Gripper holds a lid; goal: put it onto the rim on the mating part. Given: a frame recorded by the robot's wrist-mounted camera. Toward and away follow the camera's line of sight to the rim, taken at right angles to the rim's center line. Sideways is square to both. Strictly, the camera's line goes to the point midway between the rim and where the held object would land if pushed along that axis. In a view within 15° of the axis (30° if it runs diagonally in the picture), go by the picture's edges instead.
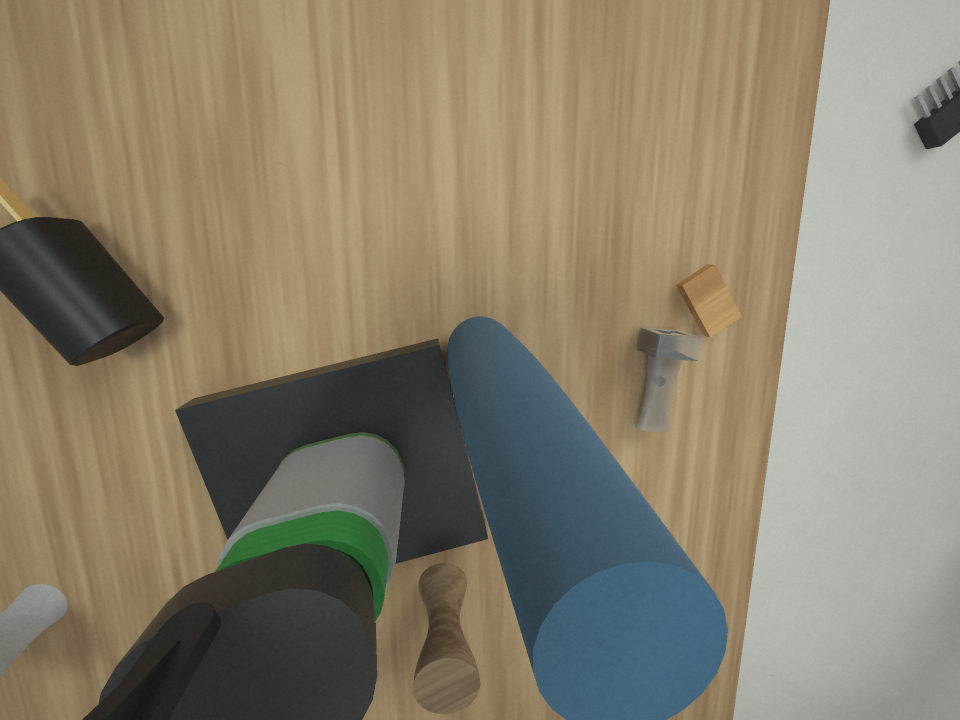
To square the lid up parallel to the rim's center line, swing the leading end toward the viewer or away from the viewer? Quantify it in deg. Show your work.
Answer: If it were straight, the lid would be seen about 43° from end-on
It's seen about 30° from end-on
Its tail end leans 43 - 30 = 13° toward the viewer, so its leading end points away from the viewer
So: Toward, 13°

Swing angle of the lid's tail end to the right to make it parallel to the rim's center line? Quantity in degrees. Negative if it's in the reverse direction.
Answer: -2

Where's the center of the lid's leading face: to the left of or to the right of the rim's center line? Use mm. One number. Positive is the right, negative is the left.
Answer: -3.3

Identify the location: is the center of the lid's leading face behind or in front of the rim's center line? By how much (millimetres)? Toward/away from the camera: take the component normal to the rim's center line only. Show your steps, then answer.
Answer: Leading end at (268, 629), rim at (294, 602)
Gap along the axis ≈ 7.2 mm
Pushed straight on, it lands at (277, 607)
Its miss has a component of 9.5 px away from the viewer
Scale that way ≈ 3.58 px/mm
Offset = 9.5 / 3.58 = 2.7 mm
So: Behind, 2.7 mm
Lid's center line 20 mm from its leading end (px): (247, 688)
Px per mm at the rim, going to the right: 4.1
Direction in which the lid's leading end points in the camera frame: [-0.23, -0.02, 0.97]
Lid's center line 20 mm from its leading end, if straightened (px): (234, 709)
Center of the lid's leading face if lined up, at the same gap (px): (286, 624)
